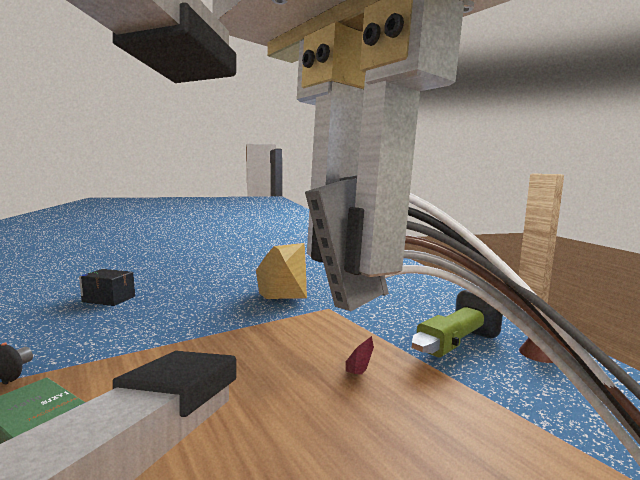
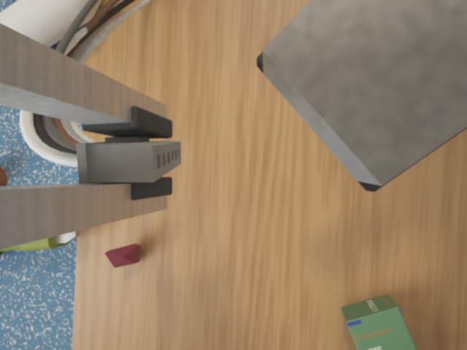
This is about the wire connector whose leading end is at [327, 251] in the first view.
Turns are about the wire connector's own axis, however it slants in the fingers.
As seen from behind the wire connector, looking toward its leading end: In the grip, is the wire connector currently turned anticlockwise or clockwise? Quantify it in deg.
8° clockwise

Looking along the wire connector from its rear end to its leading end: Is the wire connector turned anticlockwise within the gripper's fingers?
No

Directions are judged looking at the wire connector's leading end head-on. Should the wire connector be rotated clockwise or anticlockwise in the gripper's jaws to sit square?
Clockwise
